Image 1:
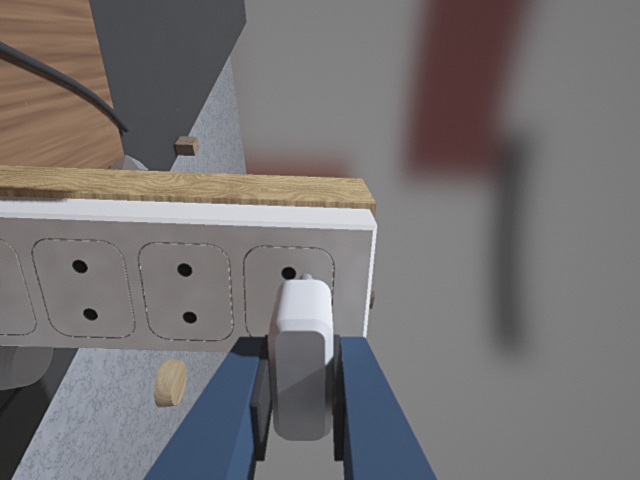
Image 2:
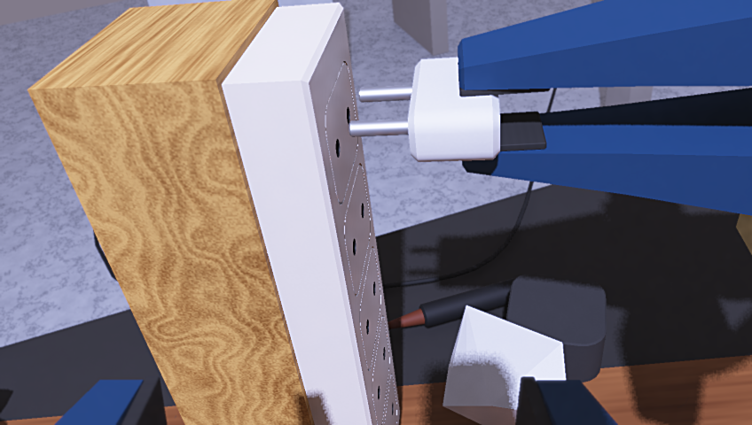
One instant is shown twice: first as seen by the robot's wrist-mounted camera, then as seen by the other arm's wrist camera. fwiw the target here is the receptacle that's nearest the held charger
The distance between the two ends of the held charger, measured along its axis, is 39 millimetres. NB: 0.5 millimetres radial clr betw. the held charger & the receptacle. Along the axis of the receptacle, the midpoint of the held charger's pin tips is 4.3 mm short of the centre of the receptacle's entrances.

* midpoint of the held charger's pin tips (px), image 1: (306, 303)
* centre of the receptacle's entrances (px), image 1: (288, 297)
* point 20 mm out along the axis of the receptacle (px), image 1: (283, 331)
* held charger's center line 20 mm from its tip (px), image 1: (304, 339)
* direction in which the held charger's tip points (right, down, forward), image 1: [0.00, -0.36, 0.93]
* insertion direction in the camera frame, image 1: [0.00, -0.35, 0.94]
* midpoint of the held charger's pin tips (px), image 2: (355, 111)
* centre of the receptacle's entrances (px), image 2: (343, 131)
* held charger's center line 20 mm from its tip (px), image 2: (425, 108)
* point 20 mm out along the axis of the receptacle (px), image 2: (412, 128)
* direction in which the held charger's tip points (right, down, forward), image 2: [-0.99, 0.02, 0.17]
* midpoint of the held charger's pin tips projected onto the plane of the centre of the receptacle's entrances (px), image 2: (339, 112)
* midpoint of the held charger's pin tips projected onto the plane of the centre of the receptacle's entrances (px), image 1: (306, 297)
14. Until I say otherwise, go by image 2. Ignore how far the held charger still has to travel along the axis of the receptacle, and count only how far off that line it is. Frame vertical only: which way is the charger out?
Toward the top
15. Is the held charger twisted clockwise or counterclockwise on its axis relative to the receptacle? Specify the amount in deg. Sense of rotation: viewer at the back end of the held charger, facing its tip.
2° counterclockwise
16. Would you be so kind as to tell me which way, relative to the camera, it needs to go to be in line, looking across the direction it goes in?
Away from the camera
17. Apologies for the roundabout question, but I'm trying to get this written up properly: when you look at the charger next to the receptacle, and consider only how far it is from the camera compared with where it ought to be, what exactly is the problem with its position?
It's too close to the camera
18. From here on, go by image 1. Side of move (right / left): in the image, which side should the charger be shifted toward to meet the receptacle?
Left
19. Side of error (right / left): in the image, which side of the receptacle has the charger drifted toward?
Right
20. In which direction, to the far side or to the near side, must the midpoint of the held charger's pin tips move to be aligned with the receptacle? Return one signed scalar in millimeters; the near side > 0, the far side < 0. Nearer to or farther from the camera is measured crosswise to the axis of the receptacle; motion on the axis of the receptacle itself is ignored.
-0.9
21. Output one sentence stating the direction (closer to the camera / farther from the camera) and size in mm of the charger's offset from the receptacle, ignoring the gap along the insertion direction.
The charger is 0.9 mm closer to the camera.
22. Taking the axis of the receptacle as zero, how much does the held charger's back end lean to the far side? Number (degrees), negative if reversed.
0
